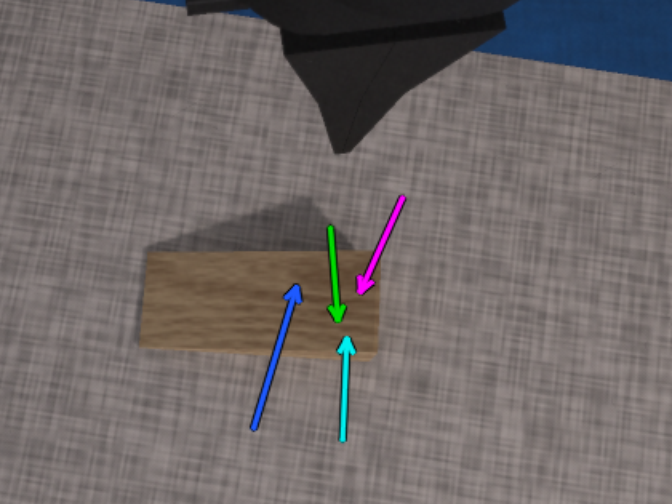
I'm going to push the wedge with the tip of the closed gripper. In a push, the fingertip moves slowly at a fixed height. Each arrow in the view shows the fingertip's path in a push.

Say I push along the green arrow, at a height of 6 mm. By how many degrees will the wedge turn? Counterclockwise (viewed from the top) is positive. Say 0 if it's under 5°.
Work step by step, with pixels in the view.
The push goes from (330, 227) to (337, 319).
In the view, it goes mostly down.
The center of mass is at (289, 304).
The push's line passes right of the center of mass.
Pushing down, right of the center of mass, turns it clockwise.
Answer: -28
